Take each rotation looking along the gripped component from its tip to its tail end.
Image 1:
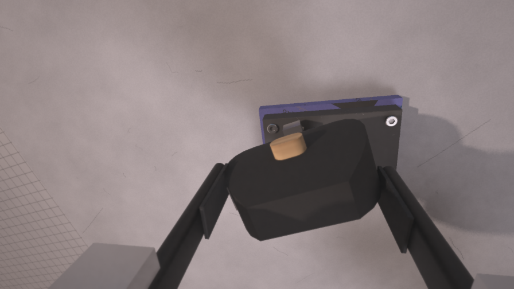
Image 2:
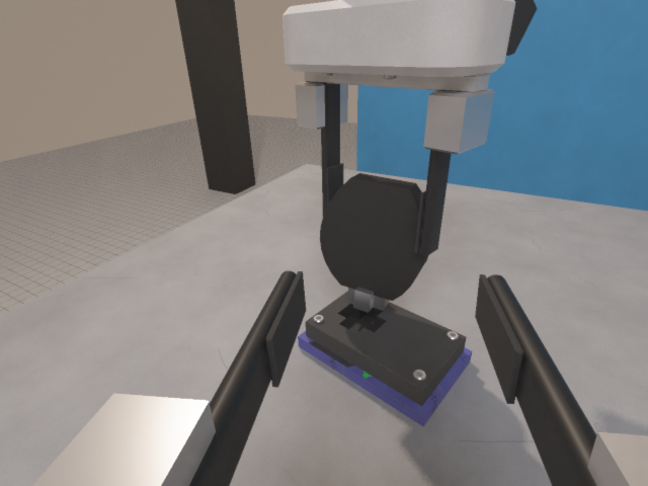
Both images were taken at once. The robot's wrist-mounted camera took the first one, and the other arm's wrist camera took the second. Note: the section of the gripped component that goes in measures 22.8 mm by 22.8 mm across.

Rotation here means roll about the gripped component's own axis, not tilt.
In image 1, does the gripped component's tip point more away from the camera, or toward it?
away
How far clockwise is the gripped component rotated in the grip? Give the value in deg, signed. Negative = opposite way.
18
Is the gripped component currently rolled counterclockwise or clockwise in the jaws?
clockwise
